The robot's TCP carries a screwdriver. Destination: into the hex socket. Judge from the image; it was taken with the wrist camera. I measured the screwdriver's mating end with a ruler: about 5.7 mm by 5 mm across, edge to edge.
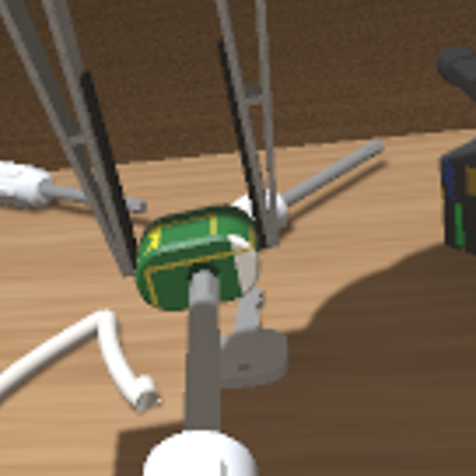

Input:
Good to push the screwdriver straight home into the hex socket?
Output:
Yes. It's lined up and straight, so guide it straight in.
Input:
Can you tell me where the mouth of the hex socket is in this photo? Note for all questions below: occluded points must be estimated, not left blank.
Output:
(203, 276)
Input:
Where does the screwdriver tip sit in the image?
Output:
(204, 282)
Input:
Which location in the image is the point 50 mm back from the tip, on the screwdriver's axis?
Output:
(201, 429)
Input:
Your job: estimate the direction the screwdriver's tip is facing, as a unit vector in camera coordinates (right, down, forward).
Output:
[0.00, -0.58, 0.82]
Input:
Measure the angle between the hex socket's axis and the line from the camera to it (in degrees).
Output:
25.9°
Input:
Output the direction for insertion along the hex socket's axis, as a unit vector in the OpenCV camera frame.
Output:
[0.00, -0.57, 0.82]
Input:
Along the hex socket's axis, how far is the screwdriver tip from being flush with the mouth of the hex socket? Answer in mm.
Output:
2.8 mm
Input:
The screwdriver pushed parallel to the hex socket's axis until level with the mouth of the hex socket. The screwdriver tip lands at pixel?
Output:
(204, 276)
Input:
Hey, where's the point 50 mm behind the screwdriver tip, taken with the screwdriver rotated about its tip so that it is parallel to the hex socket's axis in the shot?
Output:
(200, 428)
